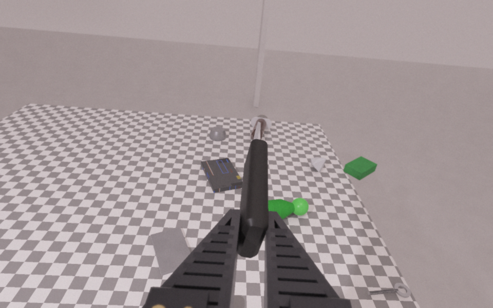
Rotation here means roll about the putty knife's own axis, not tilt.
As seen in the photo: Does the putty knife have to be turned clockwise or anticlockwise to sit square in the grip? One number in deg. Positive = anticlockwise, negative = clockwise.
+12
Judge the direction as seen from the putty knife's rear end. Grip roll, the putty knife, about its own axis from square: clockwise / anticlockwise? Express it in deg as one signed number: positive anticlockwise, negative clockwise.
-12
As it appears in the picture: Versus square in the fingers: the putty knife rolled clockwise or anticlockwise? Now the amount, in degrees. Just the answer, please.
clockwise, 12°
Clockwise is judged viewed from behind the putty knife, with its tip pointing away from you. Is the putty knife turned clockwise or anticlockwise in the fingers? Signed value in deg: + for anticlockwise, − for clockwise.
-12
